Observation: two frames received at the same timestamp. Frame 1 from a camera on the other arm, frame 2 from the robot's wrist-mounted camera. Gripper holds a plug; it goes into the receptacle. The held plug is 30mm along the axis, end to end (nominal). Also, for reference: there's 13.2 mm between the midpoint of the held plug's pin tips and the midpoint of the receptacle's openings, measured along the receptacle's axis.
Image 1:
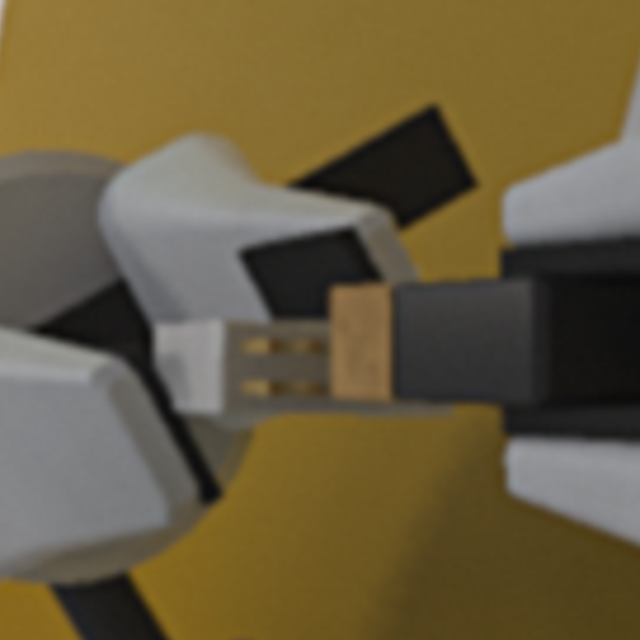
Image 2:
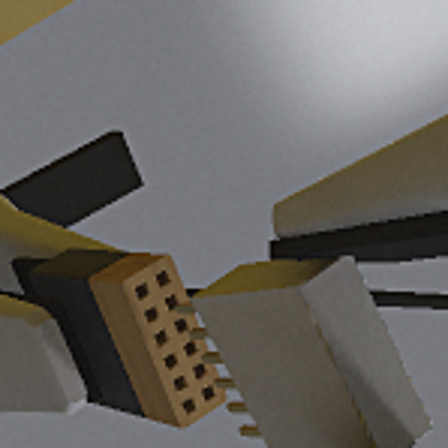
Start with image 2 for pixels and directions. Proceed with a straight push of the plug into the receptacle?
No. Tilt the plug's back end 6° toward the bottom of the picture and 6° further from the camera, pivoting on its leading end. Twist it 2° clockwise, as seen from its back end. Move the plug 1.5 mm toward the top of the picture and 1.6 mm further from the camera. Then slide it straight in.

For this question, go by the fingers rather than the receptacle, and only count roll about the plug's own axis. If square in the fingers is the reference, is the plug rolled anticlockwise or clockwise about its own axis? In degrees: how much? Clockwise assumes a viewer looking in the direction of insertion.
anticlockwise, 30°
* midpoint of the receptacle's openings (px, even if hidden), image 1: (457, 342)
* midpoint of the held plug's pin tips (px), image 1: (373, 369)
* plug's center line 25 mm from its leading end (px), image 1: (278, 369)
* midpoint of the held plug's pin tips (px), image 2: (221, 363)
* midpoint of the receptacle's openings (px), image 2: (176, 343)
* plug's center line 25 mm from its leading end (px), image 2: (341, 360)
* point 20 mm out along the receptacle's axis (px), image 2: (267, 359)
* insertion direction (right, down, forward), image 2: [-0.43, -0.09, 0.90]
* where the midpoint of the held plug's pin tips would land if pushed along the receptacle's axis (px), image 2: (164, 351)
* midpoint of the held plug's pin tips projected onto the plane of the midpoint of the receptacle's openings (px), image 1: (456, 369)

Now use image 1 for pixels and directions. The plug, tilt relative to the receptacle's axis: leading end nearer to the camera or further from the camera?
nearer

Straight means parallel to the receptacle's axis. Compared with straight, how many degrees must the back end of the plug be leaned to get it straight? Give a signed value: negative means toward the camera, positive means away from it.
-8°

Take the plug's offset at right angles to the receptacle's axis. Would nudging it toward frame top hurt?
No
